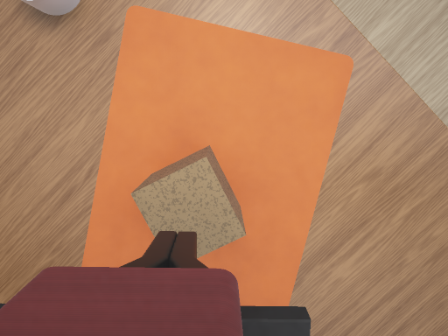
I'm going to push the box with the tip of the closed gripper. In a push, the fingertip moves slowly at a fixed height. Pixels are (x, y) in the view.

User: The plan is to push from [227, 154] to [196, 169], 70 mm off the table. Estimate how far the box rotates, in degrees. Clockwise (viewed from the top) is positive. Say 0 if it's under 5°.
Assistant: -19
